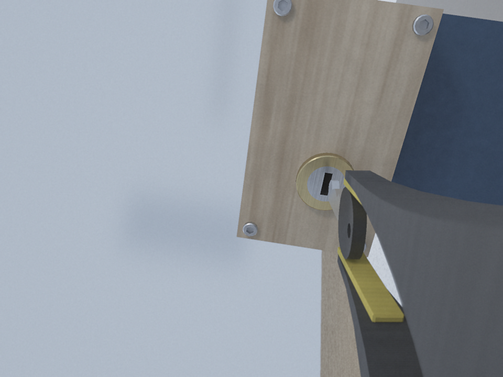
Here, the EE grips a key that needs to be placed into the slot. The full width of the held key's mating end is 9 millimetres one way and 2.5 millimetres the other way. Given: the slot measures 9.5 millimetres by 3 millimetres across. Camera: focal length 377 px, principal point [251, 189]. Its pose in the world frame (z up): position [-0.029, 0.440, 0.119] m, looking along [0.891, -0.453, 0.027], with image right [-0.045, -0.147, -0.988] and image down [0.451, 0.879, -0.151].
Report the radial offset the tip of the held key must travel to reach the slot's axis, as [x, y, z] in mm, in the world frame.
[2.2, 1.8, 0.6]
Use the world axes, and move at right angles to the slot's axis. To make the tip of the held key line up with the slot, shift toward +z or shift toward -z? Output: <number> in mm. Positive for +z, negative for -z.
+0.6
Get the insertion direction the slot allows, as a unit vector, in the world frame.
[0.63, -0.78, 0.00]
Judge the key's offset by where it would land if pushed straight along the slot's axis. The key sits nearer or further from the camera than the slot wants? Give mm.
Nearer, 2.3 mm.
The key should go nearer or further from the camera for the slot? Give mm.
Further, 2.3 mm.
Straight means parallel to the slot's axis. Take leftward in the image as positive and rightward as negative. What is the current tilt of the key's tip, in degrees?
4°
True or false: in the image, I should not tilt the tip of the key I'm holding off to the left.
True
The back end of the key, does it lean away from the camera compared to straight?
No
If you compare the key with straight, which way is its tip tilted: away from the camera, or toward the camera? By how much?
Away from the camera, 6 degrees
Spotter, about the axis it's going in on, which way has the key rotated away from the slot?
Counterclockwise
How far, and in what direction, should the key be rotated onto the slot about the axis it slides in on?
7 degrees clockwise
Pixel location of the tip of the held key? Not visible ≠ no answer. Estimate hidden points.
[332, 187]
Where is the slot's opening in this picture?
[326, 184]
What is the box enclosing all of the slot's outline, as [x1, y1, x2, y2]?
[320, 172, 332, 195]
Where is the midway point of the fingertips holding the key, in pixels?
[351, 216]
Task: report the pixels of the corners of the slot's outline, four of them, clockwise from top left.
[324, 172], [332, 173], [327, 195], [320, 194]
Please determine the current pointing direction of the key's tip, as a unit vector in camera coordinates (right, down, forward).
[0.05, -0.29, 0.96]
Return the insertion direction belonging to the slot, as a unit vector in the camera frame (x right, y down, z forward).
[0.09, -0.40, 0.91]
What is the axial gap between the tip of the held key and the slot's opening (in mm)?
9.8
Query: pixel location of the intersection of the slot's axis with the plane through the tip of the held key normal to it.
[328, 194]
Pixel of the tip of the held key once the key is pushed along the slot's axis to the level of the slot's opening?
[329, 177]
